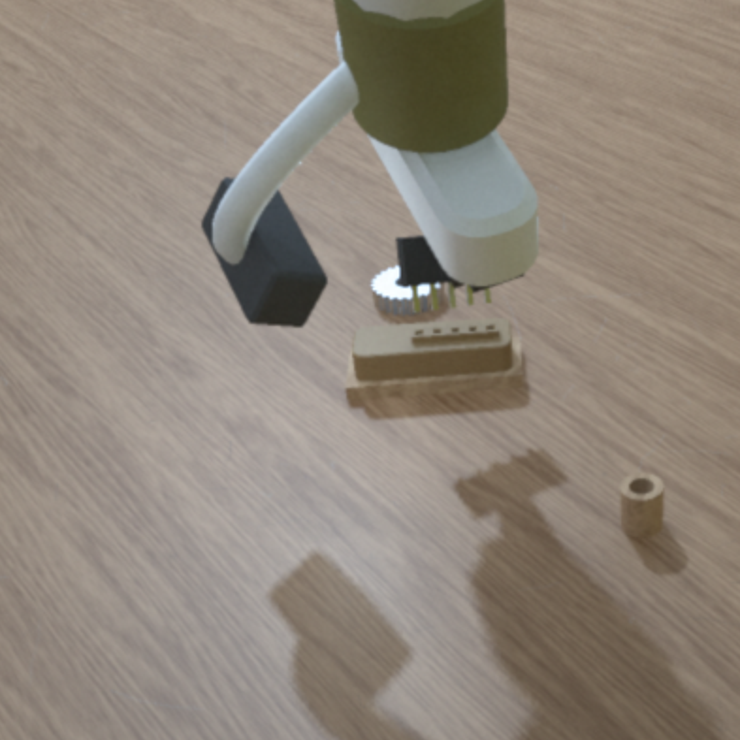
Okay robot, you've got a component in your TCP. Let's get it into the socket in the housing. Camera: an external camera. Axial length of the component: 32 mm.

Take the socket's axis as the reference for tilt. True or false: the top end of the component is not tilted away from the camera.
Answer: False
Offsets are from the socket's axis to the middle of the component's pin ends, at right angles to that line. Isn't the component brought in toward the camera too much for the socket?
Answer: Yes
